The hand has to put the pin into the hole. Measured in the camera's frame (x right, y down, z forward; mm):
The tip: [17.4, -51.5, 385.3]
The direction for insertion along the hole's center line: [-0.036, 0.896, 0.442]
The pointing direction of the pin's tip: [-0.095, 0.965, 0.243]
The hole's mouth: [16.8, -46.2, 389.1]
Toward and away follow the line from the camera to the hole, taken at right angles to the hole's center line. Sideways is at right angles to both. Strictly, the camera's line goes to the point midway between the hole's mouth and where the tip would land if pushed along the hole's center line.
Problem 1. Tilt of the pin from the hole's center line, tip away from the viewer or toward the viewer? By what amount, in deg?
toward, 12 degrees
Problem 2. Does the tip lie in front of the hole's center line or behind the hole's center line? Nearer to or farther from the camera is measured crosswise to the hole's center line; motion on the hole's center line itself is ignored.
in front
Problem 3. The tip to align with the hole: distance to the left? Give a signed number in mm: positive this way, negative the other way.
0.4
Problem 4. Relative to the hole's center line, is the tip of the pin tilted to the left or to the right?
left
